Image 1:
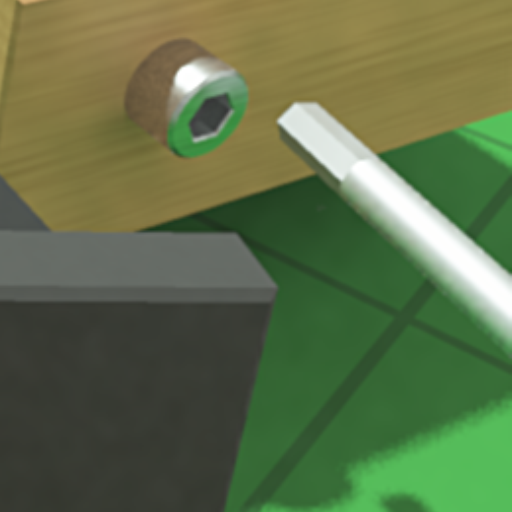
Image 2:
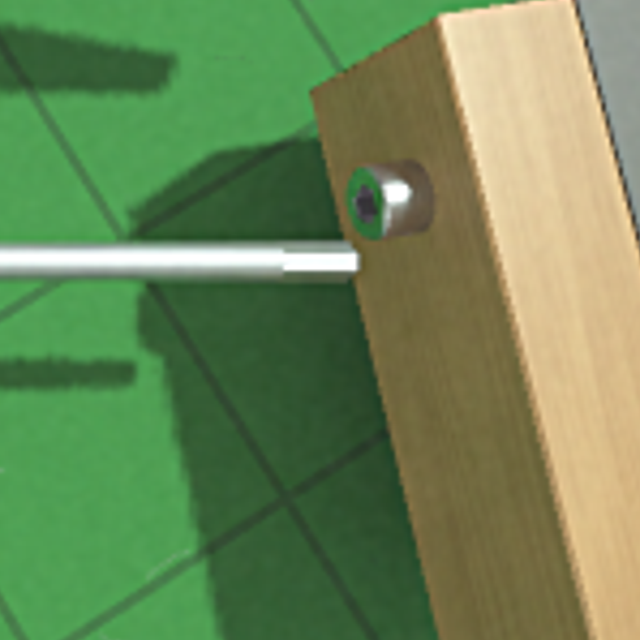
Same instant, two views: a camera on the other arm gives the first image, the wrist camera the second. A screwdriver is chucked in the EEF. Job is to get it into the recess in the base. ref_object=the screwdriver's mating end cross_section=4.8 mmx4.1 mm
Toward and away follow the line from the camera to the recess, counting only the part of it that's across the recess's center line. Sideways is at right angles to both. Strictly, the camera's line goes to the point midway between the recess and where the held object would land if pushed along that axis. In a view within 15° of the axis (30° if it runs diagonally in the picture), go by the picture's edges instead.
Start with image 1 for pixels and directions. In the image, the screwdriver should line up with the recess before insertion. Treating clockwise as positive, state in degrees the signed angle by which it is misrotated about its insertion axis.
+8°

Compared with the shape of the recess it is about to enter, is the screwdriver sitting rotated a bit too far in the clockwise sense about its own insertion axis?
Yes

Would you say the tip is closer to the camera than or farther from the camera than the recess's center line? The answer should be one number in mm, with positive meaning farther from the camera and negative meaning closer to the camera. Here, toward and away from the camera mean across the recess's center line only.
5.4

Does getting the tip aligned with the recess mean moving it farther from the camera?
no

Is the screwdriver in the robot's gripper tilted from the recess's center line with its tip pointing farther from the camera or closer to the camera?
farther

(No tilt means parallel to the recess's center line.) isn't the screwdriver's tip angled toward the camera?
no

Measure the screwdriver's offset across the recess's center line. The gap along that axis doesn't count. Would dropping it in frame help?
Yes

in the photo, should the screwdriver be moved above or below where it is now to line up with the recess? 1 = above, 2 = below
2

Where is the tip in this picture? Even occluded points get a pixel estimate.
(296, 119)

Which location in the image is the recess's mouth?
(211, 117)

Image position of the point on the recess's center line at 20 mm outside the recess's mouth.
(372, 238)

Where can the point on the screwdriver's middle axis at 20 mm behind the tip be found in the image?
(437, 249)

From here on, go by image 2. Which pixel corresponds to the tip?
(351, 261)

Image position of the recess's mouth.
(365, 204)

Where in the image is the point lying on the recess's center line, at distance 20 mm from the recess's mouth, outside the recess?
(220, 229)

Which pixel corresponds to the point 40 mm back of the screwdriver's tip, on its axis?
(47, 261)

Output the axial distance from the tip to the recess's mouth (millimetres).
3.9 mm

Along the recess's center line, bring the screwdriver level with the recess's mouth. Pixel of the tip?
(379, 257)

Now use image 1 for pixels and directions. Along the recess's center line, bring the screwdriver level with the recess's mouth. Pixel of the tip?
(266, 98)
